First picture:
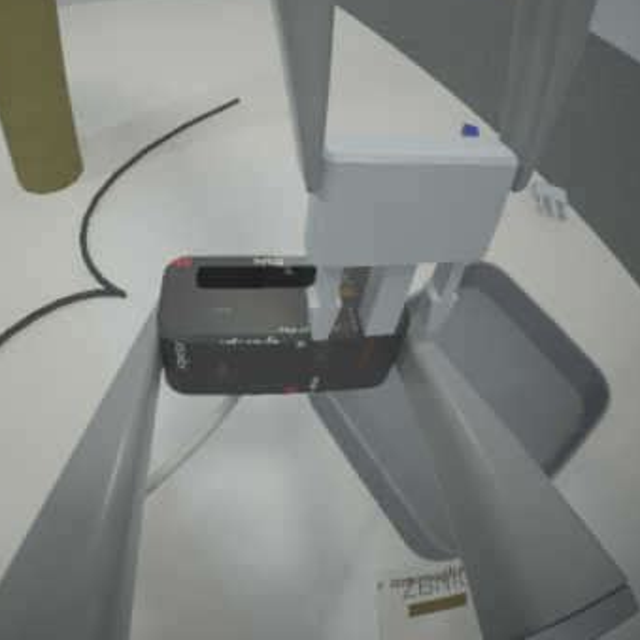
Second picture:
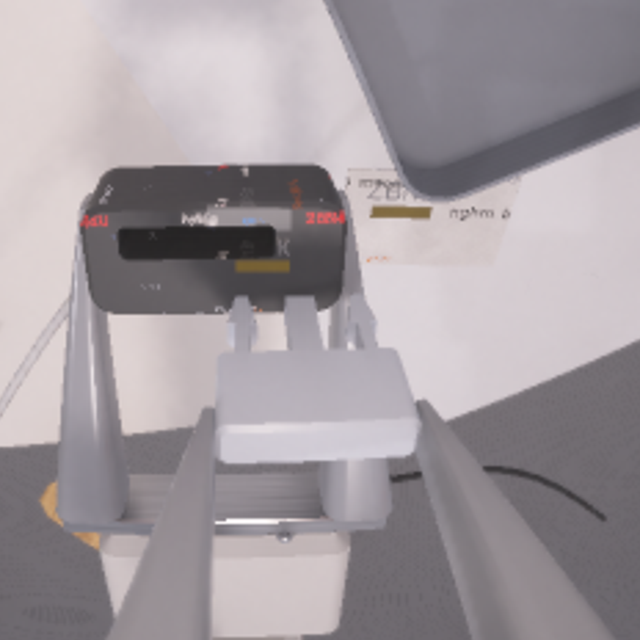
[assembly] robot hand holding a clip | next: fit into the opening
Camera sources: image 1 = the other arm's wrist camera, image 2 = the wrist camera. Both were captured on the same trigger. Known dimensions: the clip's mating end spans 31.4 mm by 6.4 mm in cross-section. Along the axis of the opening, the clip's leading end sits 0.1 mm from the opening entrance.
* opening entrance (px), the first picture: (267, 276)
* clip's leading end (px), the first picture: (375, 325)
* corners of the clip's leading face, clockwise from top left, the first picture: (308, 317), (429, 309), (439, 330), (312, 340)
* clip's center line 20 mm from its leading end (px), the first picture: (397, 251)
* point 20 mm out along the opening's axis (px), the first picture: (273, 204)
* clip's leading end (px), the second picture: (298, 307)
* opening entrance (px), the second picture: (196, 243)
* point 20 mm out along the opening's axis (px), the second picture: (191, 296)
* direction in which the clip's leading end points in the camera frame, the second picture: [-0.02, -0.49, 0.87]
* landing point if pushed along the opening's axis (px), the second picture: (298, 307)
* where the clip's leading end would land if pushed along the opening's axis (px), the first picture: (375, 325)
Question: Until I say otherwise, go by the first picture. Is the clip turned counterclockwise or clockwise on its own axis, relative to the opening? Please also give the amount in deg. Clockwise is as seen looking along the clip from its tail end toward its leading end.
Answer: 0 deg
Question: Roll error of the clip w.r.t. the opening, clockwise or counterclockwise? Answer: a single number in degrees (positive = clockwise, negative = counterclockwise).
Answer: 0
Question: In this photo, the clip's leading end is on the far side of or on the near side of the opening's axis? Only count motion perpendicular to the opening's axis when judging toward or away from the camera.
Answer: near side
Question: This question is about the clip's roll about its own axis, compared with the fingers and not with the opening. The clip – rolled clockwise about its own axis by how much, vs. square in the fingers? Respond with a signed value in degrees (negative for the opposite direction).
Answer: 0
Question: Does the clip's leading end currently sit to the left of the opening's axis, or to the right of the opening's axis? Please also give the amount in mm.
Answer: 25.6 mm right
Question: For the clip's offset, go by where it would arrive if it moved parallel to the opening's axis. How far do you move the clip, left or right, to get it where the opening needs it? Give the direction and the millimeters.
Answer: 25.6 mm left
